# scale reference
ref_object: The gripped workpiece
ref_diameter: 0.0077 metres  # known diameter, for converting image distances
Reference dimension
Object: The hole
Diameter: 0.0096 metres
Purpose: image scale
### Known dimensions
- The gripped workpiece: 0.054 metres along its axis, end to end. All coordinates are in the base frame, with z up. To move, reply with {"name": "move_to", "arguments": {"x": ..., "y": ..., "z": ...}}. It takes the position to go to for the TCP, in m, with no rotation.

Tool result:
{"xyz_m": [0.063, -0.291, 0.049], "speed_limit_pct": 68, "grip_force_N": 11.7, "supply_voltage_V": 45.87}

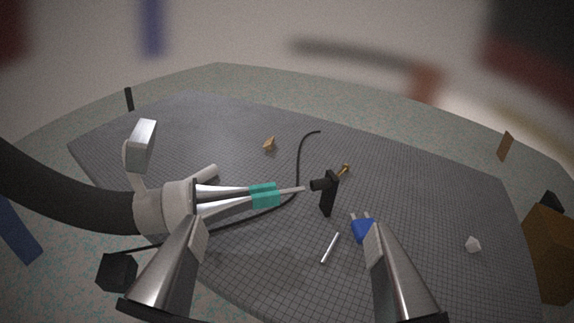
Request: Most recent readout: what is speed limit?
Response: 68%
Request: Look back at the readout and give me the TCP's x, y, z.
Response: [0.063, -0.291, 0.049]
